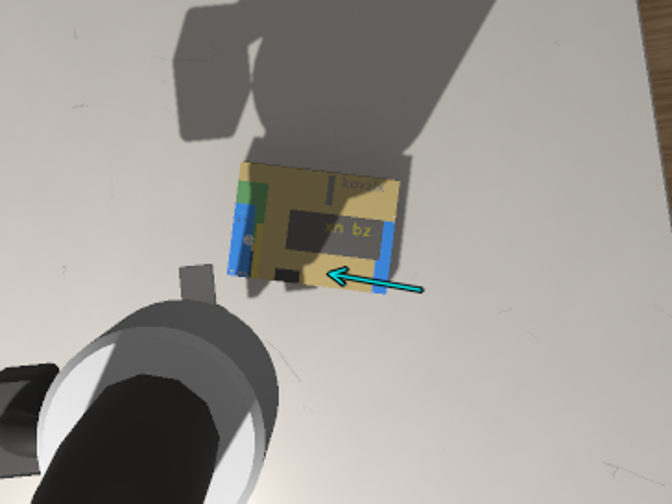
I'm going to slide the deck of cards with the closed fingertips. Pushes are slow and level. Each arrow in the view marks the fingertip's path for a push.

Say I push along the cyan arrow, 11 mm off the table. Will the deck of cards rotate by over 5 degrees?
Yes.
